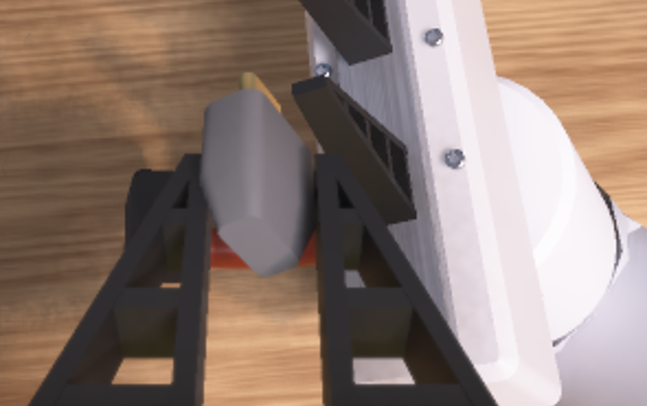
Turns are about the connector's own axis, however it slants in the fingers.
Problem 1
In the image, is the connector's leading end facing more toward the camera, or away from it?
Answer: away
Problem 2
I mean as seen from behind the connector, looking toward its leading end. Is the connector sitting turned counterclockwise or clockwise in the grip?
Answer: counterclockwise
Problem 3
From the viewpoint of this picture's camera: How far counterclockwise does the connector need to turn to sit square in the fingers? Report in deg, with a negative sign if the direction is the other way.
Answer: -30
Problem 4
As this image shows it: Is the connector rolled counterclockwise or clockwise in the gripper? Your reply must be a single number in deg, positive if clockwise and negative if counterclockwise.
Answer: -30
